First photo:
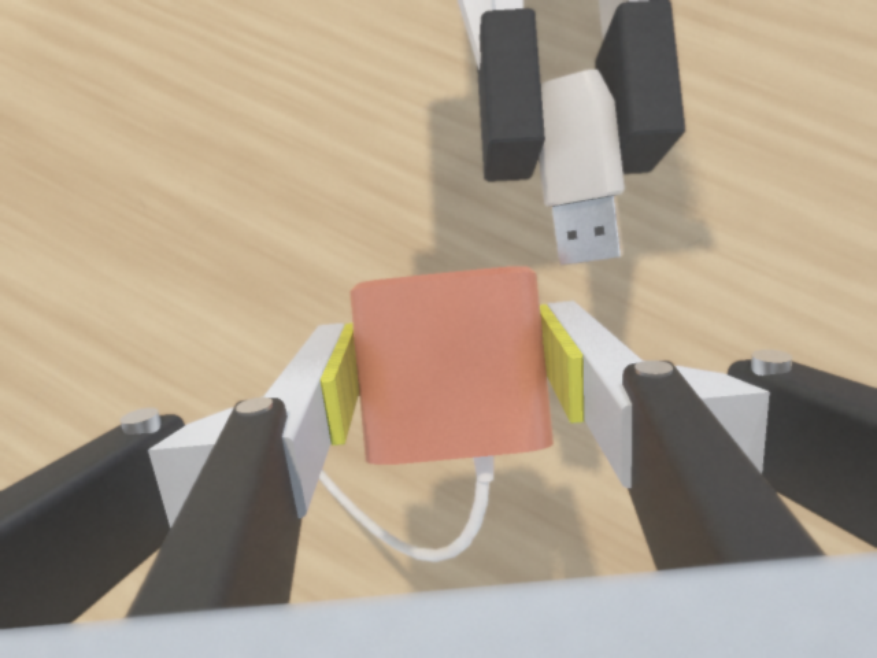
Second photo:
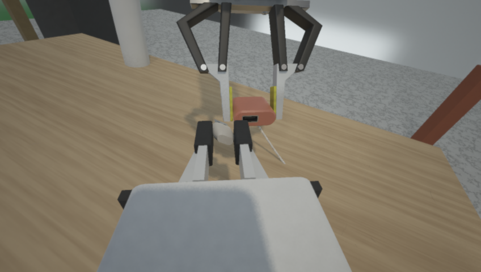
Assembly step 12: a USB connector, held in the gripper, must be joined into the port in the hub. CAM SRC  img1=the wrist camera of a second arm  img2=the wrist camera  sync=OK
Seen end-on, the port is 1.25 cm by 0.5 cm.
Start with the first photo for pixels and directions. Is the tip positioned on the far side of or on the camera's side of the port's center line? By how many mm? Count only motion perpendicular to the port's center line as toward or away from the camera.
far side, 7 mm

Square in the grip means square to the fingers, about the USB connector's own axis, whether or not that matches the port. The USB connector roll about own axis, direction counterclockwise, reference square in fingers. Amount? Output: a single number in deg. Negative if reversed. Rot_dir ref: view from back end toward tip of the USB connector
-25

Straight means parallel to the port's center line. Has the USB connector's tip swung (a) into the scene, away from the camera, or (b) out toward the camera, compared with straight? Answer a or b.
a

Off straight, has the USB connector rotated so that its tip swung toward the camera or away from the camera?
Away from the camera

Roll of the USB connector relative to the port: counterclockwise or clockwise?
clockwise

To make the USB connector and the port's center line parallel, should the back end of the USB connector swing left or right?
right

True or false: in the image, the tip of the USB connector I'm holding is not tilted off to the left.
True
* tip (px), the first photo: (591, 260)
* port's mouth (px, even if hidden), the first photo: (465, 274)
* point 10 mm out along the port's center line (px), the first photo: (460, 223)
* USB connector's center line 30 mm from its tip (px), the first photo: (572, 106)
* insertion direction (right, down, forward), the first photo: [0.10, 1.00, -0.02]
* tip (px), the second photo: (219, 123)
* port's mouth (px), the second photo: (250, 119)
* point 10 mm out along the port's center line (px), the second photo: (252, 124)
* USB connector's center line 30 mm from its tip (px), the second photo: (224, 137)
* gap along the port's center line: 1 mm
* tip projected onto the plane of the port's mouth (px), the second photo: (219, 123)
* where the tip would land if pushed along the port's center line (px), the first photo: (591, 263)
